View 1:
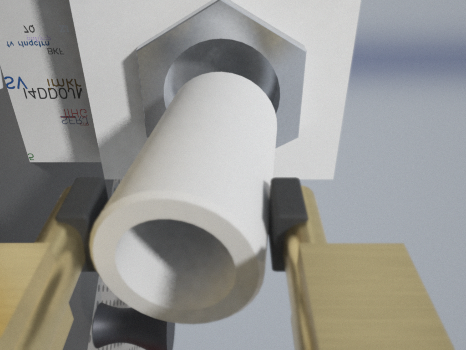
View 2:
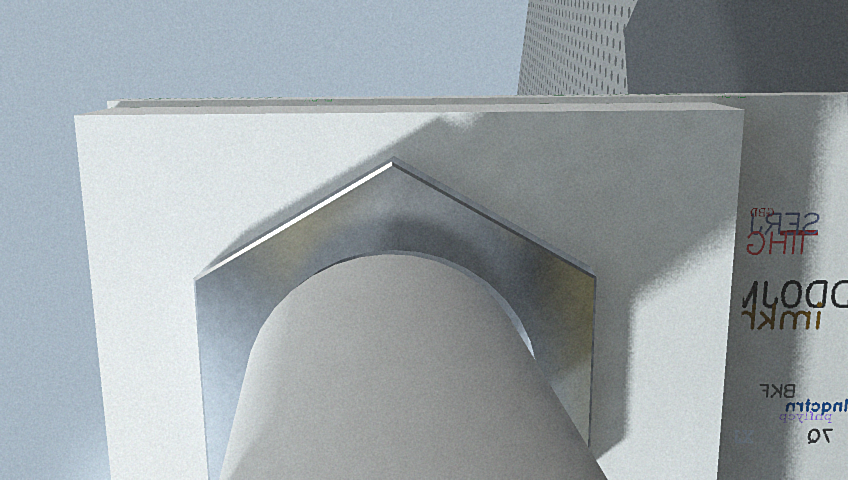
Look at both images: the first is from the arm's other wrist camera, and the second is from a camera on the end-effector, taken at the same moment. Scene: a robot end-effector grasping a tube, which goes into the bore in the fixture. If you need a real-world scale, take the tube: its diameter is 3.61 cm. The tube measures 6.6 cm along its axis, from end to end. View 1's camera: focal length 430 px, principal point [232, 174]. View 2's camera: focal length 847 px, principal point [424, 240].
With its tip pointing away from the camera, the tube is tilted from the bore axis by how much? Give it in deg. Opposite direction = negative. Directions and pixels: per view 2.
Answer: -0.3
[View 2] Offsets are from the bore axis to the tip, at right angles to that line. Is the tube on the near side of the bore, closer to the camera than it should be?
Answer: Yes
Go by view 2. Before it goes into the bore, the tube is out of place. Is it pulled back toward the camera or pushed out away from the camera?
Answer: Pulled back
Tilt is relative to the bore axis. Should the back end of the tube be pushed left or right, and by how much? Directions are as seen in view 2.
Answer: Left, 7.1°
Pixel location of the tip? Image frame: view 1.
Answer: [222, 125]
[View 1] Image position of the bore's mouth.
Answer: [221, 97]
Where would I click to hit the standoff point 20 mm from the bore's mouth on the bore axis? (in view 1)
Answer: [220, 123]
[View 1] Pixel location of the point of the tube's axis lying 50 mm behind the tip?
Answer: [191, 217]
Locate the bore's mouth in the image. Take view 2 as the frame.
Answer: [395, 387]
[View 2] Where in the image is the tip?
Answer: [388, 390]
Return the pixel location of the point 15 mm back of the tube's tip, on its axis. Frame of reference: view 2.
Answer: [397, 447]
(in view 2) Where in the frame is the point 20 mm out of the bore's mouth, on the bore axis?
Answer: [387, 453]
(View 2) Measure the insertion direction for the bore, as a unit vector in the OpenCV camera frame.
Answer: [0.02, -0.23, 0.97]
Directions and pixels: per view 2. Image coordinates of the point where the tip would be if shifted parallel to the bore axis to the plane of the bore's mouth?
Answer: [393, 356]
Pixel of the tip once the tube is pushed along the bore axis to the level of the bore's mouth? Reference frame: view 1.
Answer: [222, 109]
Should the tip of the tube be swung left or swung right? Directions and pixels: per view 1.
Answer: It should be swung left.
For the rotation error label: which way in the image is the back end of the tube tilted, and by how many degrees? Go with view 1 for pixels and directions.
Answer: Left, 7.1°
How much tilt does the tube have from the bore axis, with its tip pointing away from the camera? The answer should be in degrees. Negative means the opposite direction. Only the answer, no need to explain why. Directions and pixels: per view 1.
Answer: 0.9
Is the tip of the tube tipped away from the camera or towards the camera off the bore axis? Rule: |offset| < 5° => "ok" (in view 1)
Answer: ok
